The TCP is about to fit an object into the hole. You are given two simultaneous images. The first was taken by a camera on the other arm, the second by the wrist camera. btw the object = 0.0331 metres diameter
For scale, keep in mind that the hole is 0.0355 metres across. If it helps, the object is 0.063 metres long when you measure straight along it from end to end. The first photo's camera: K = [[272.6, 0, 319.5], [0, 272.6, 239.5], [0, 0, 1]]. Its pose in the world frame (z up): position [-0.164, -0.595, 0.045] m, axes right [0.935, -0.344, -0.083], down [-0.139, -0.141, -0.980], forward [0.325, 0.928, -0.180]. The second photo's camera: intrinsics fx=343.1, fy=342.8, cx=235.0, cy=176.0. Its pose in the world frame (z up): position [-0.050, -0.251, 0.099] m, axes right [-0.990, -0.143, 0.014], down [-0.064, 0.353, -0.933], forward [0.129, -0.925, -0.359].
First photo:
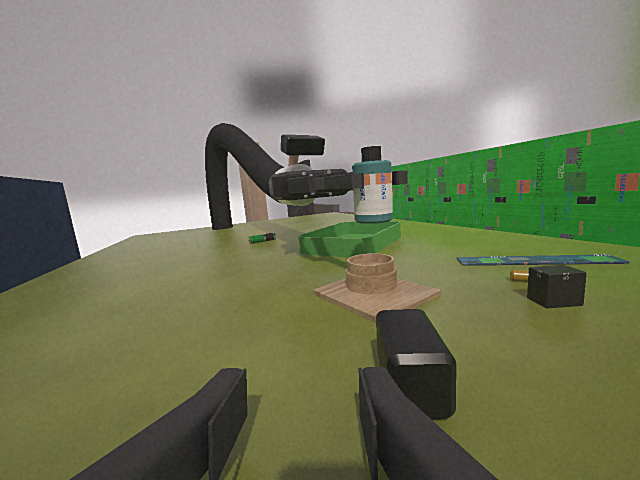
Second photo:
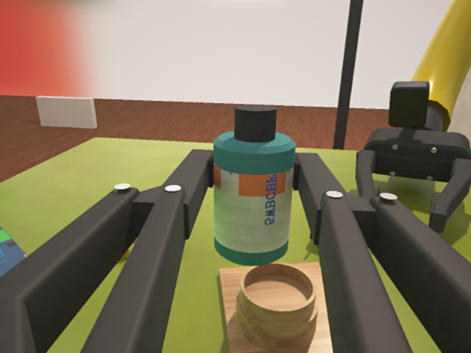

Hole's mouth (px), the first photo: [370, 259]
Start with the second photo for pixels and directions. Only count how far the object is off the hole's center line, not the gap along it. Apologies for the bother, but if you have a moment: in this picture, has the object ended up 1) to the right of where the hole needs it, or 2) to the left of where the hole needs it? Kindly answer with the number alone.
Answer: 2
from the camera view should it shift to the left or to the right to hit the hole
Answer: to the right
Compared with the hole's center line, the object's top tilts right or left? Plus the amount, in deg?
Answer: 0°
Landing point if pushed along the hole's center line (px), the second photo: [248, 300]
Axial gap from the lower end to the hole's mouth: 29.6 mm
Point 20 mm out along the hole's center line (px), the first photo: [368, 235]
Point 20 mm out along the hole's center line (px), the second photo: [280, 250]
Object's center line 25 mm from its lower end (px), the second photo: [252, 196]
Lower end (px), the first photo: [373, 221]
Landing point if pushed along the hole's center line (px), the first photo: [375, 253]
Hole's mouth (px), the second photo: [278, 283]
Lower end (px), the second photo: [250, 247]
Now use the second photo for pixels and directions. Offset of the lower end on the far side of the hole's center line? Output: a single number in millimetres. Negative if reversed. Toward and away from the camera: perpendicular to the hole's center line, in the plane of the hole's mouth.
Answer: -13.9
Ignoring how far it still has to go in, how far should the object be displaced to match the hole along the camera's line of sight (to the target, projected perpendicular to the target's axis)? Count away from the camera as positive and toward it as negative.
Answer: +13.9 mm
